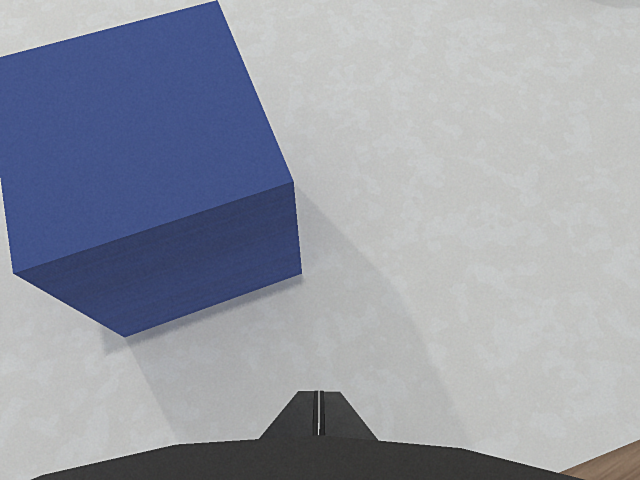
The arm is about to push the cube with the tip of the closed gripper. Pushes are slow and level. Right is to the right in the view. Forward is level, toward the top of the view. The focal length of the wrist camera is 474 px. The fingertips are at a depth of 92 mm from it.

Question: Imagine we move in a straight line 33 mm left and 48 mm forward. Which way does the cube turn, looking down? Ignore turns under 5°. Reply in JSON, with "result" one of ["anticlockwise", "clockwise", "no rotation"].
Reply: {"result": "no rotation"}

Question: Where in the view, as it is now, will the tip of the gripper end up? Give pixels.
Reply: [177, 188]
